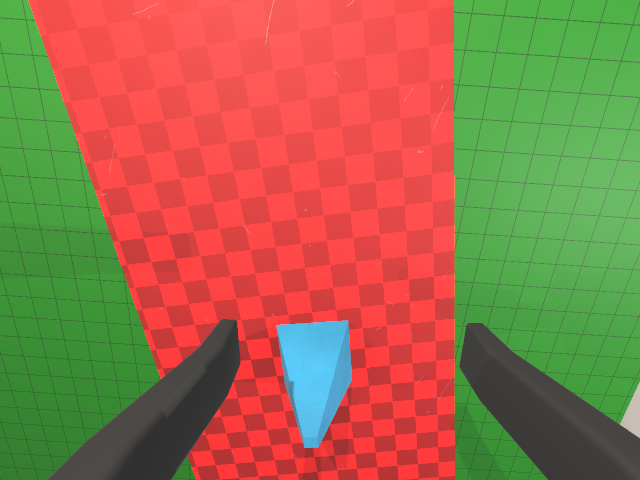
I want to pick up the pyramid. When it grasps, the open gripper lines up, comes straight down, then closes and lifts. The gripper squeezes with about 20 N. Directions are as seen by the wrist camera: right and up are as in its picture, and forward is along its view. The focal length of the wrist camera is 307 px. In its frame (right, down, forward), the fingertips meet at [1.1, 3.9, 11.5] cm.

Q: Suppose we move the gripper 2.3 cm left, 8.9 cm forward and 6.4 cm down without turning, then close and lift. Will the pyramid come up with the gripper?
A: Yes

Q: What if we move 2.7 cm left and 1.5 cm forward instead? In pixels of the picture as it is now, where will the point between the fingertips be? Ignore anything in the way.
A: [282, 331]

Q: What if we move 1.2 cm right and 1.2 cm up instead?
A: [383, 312]
